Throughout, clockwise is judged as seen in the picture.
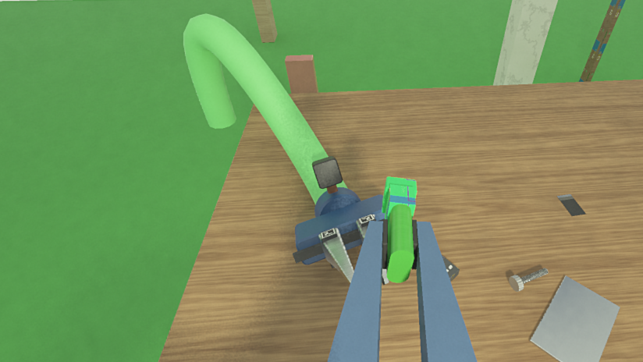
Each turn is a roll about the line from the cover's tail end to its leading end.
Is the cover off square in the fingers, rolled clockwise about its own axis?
Yes
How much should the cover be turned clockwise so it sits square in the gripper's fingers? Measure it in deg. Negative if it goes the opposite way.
-8
